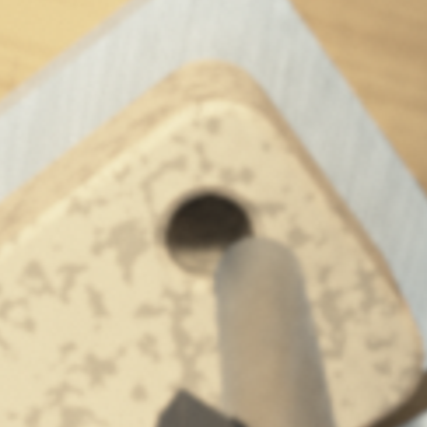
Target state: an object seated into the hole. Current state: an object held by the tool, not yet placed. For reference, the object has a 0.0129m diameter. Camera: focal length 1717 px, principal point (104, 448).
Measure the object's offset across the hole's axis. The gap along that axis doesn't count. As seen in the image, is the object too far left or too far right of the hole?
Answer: Too far right
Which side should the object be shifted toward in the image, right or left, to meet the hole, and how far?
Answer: Left, 6.0 mm
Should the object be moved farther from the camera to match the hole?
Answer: No
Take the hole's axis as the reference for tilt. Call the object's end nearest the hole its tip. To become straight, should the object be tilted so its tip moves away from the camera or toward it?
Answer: It should be tilted so its tip moves away from the camera.
